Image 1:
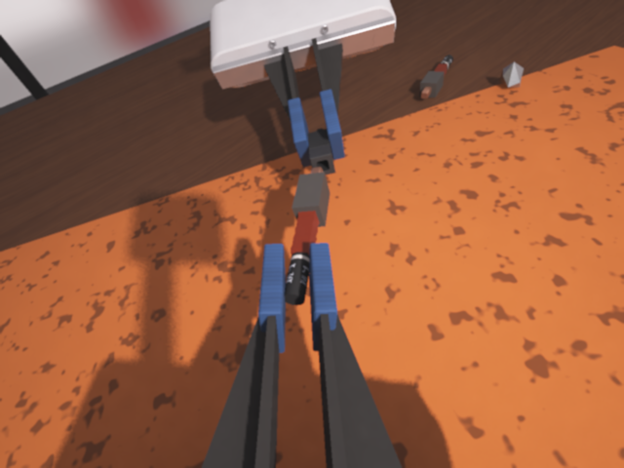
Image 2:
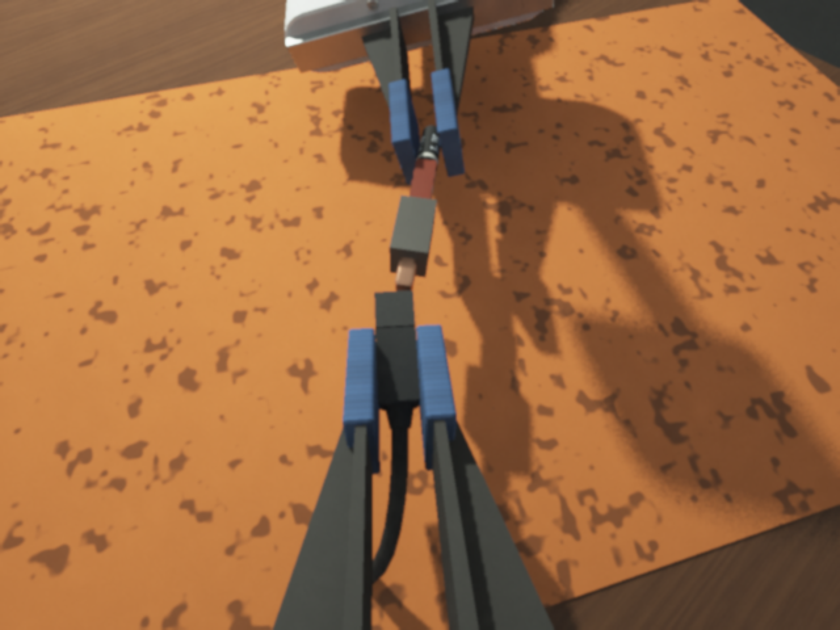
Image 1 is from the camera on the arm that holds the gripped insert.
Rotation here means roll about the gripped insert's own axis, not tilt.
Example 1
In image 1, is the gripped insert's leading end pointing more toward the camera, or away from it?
Away

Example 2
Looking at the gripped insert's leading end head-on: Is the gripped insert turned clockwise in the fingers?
Yes

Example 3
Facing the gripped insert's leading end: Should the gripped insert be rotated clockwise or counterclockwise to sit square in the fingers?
Counterclockwise
